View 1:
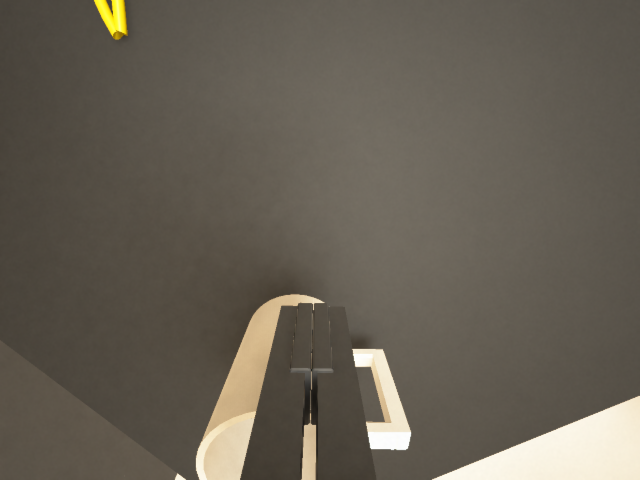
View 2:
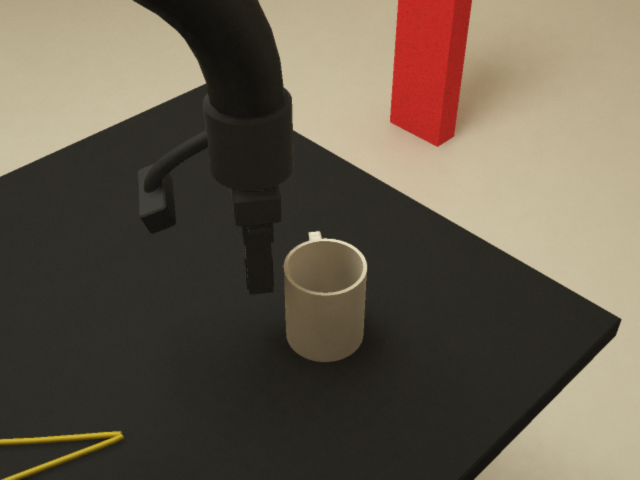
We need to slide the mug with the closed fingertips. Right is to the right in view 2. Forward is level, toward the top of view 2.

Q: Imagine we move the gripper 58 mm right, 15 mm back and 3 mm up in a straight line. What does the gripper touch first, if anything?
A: The mug
